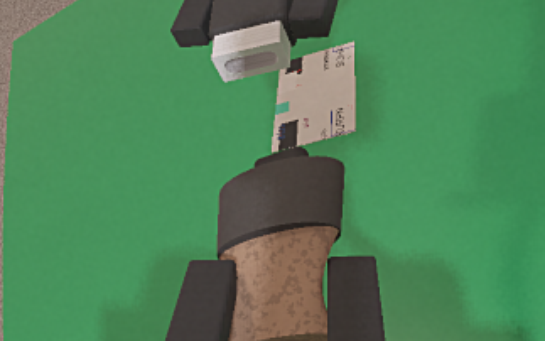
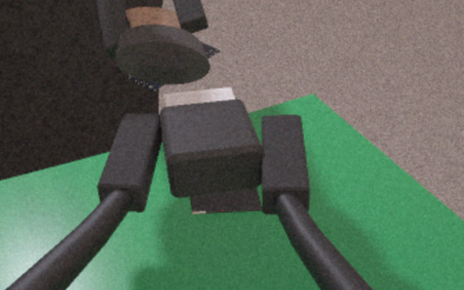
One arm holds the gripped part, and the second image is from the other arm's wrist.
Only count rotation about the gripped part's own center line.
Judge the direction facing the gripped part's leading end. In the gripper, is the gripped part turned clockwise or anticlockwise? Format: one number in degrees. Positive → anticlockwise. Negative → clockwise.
-26

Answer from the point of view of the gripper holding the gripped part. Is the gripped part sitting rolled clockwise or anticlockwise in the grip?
anticlockwise

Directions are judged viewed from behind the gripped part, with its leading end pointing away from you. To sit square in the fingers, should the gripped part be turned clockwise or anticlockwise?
clockwise

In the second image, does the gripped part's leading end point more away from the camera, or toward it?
toward
